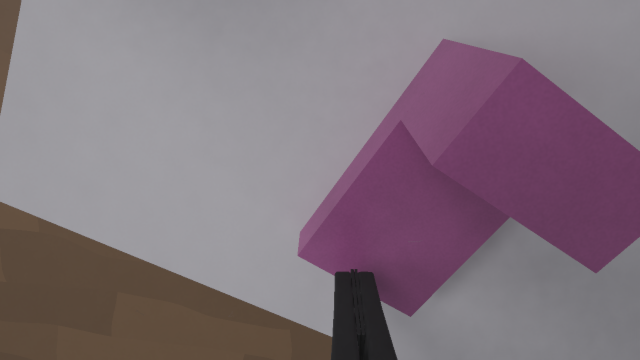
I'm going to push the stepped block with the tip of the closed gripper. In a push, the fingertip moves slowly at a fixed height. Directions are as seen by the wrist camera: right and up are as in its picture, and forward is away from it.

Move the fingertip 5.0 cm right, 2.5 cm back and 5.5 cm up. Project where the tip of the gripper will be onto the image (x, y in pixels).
(557, 99)

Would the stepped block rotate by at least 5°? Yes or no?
No
